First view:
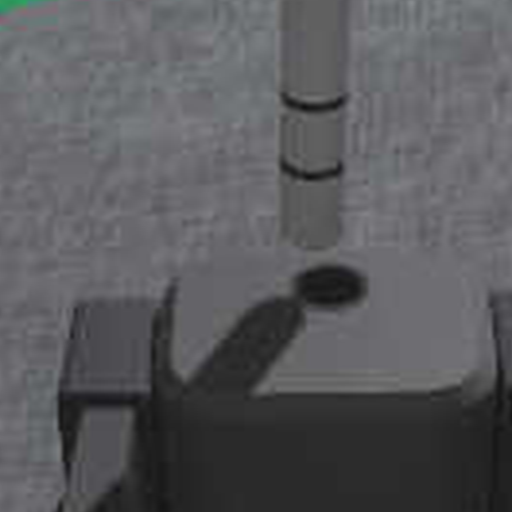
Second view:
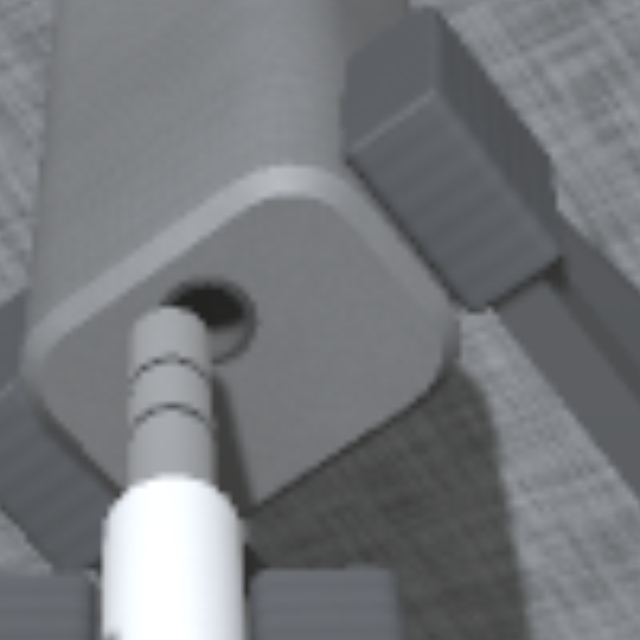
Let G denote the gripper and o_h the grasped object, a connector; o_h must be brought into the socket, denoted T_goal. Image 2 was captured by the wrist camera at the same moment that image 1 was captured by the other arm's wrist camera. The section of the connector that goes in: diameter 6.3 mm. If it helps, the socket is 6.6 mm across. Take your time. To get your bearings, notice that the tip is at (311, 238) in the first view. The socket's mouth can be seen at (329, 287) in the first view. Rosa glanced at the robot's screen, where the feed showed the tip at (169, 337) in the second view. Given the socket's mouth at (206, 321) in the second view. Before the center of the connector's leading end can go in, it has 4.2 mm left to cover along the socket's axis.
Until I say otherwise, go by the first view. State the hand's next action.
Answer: Shift the connector 1.7 mm right and 2.6 mm to the near side. Then slide it straight in.
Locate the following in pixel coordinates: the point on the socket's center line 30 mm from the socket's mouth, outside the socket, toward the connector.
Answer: (325, 23)
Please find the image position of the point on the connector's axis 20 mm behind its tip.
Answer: (314, 63)
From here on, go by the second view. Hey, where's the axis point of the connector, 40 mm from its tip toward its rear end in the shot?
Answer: (174, 612)
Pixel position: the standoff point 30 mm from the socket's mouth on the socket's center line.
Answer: (208, 525)
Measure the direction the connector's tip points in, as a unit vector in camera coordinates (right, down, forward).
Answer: [0.01, -0.55, 0.83]
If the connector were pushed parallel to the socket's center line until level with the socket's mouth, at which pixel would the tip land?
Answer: (170, 311)
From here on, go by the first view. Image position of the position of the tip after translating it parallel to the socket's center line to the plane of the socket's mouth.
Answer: (312, 272)
